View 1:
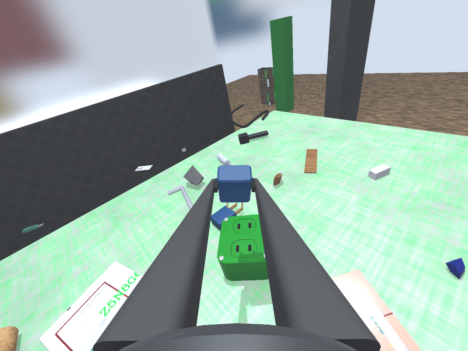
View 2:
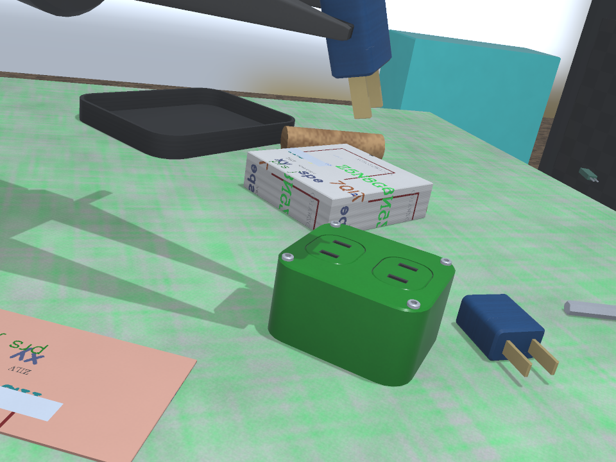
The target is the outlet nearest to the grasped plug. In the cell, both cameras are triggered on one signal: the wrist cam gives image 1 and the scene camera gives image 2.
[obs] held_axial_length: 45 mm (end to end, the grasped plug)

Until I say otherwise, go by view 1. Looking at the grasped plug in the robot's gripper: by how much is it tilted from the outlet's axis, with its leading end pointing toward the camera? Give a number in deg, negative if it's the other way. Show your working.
Leading end at (234, 204)
30 mm back along its center line: (234, 184)
If it were straight, that would be at (228, 177)
The difference has a component of 6.9 px toward the camera
At about 0.75 px/mm, that's 6.9 / 0.75 = 9.2 mm
Its upper end leans asin(9.2 / 30) = 18° that way, so its leading end points away from the camera
Final answer: -18
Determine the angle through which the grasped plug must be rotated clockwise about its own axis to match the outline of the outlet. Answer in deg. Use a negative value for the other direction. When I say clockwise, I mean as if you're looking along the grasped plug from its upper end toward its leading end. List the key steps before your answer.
Across its leading end, its midline runs from (226, 205) to (242, 204)
Matched to the outlet, that would run from (226, 204) to (242, 205)
So it's rolled about 2° counterclockwise
Final answer: 2
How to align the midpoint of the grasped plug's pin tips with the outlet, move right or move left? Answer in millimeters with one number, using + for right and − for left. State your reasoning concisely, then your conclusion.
Leading end at (234, 204), outlet at (243, 248)
Gap along the axis ≈ 57.7 mm
Pushed straight in, it lands at (244, 245)
Its miss has a component of 2.0 px right
Scale that way ≈ 0.97 px/mm
Offset = 2.0 / 0.97 = 2.1 mm
Final answer: -2.1
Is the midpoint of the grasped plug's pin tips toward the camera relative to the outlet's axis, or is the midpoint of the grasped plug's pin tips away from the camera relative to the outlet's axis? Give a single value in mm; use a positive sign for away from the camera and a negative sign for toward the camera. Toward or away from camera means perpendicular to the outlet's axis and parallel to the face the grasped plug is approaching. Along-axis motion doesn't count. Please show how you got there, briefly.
View 1: leading end at (234, 204), outlet at (243, 248)
View 2: leading end at (369, 112), outlet at (335, 248)
Let g be the gap along the axis, d the offset away from view 1's camera, and s the offset to the right in view 1
s ≈ 2.0 mm
In view 1 it looks 36.4 mm out along the axis: 0.59 g + 0.81 d - 0.01 s = 36.4
In view 2 it looks 51.4 mm out along the axis: 0.91 g - 0.05 d - 0.42 s = 51.4
Solving: g = 57.6 mm, d = 3.0 mm
Final answer: 3.0
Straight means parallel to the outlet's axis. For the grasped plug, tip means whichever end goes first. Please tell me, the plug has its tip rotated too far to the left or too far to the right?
Too far to the left.
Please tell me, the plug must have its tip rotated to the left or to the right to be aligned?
To the right.
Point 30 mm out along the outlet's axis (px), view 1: (238, 228)
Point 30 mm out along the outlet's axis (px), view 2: (348, 180)
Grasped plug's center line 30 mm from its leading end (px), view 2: (357, 28)
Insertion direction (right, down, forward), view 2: [-0.15, 0.91, 0.40]
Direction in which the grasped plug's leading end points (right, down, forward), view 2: [0.18, 0.88, 0.43]
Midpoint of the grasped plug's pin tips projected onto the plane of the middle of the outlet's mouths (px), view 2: (341, 252)
